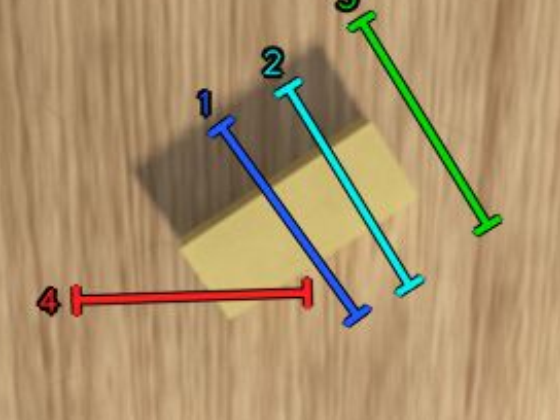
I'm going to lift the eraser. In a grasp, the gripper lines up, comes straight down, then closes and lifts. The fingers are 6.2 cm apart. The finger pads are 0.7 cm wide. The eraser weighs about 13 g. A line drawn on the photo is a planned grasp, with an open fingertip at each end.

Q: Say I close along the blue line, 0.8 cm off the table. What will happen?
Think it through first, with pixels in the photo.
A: Open fingertips: (221, 126) and (357, 315)
Way in: clear.
The fingers overlap it by 0.5 cm from their tips.
Width at the pads: 2.2 cm
Once gripped, the pads press on it head-on.
Weight: about 13 g
Center of mass: (295, 218), 0.2 cm horizontally from the middle of where it's gripped
The pads can hold that.
Answer: It's held firmly, and lifts cleanly.
